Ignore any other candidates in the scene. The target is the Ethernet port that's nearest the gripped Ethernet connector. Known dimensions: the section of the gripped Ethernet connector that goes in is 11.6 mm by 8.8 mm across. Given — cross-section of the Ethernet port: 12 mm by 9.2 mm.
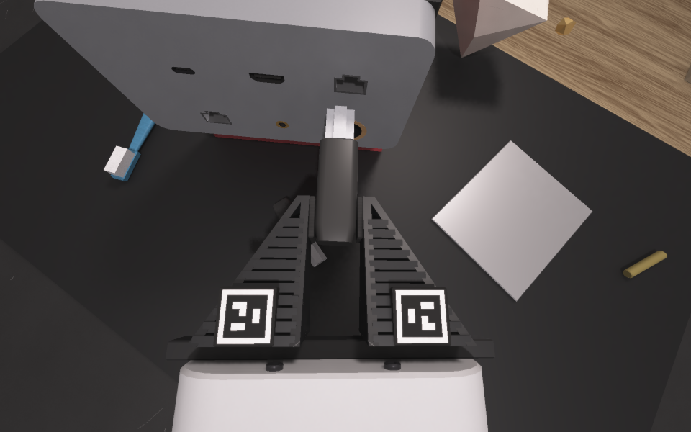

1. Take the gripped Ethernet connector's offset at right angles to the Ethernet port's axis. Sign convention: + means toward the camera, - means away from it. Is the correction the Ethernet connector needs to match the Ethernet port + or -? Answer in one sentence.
The correction is +.

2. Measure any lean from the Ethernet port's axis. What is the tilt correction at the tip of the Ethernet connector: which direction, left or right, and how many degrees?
Right, 2°

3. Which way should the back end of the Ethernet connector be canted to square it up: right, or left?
It should be canted left.

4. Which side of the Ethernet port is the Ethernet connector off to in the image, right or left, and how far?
Left, 3.1 mm
